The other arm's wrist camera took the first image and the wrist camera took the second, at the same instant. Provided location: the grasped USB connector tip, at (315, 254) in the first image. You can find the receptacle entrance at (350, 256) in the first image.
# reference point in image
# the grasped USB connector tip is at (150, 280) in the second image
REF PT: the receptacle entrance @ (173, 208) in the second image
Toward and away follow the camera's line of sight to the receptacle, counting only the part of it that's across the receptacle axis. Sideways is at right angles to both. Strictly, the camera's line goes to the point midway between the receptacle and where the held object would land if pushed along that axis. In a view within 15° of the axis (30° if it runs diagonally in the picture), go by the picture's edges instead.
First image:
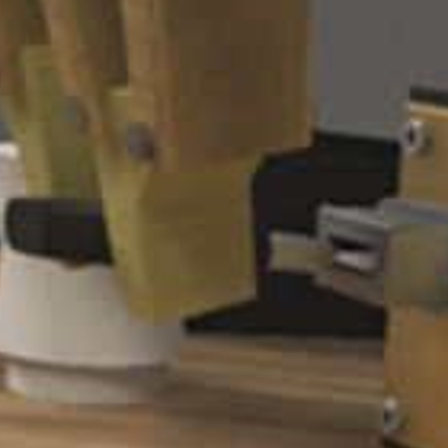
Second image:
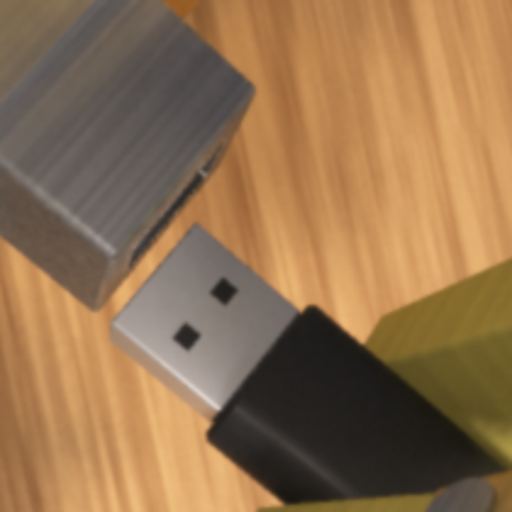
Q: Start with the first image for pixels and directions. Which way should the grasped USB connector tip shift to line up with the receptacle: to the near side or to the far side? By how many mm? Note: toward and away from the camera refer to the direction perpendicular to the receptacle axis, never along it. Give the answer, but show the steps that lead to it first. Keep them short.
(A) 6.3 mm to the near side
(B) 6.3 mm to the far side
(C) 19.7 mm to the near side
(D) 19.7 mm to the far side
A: The first image: tip at (315, 254), receptacle at (350, 256)
The second image: tip at (150, 280), receptacle at (173, 208)
Let g be the gap along the axis, d the offset away from the first image's camera, and s the offset downward in the first image
s ≈ -0.2 mm
In the first image it looks 5.4 mm out along the axis: 0.83 g + 0.56 d = 5.4
In the second image it looks 5.9 mm across the axis (down is positive): 0.95 d + 0.32 s = 5.9
Solving: g = 2.3 mm, d = 6.3 mm
Answer: A
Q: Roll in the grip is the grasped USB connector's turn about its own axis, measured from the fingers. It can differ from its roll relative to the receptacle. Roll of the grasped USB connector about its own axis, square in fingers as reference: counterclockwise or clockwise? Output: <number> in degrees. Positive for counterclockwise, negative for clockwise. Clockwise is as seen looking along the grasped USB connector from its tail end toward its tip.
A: 9
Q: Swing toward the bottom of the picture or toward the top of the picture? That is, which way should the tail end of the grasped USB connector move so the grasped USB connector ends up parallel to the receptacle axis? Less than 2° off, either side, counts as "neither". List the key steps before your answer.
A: Tip at (315, 254)
30 mm back along its center line: (133, 237)
If it were straight, that would be at (134, 251)
The difference has a component of 14.5 px toward the top of the picture
At about 7.09 px/mm, that's 14.5 / 7.09 = 2.0 mm
Its tail end leans asin(2.0 / 30) = 4° that way, so its tip points toward the bottom of the picture
Answer: Down
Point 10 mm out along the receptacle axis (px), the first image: (295, 255)
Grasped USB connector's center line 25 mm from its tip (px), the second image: (366, 460)
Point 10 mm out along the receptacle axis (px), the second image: (260, 284)
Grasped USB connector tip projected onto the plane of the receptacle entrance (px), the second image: (129, 263)
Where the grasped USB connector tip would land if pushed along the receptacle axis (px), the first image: (328, 254)
